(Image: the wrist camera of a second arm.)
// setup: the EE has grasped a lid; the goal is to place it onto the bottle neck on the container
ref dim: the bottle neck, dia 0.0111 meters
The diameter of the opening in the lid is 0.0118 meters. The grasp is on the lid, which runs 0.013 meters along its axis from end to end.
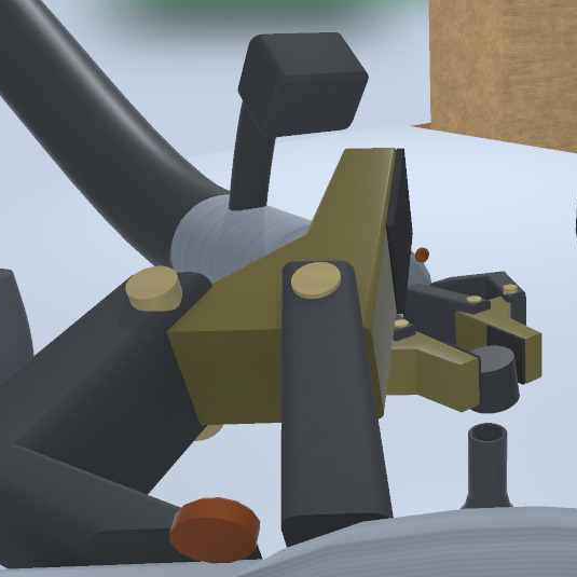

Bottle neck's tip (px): [487, 432]
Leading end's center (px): [493, 399]
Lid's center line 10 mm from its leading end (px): [488, 367]
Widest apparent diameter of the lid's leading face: 54 px
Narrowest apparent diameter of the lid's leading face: 28 px
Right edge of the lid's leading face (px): [519, 396]
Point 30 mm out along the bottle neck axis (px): [487, 333]
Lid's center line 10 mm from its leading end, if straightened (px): [493, 366]
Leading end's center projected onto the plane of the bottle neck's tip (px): [493, 430]

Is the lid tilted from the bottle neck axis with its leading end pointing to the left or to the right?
Right

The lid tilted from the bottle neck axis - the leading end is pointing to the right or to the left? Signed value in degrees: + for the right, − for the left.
+8

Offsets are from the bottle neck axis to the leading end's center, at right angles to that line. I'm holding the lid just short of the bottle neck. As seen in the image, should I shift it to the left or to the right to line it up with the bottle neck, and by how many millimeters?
To the left, 1.6 mm

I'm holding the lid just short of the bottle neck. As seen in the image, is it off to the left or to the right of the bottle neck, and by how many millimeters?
To the right, 1.6 mm

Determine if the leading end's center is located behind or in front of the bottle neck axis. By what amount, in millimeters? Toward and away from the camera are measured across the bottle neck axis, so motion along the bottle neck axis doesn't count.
1.1 mm behind

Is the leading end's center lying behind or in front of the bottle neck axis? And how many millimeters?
1.1 mm behind
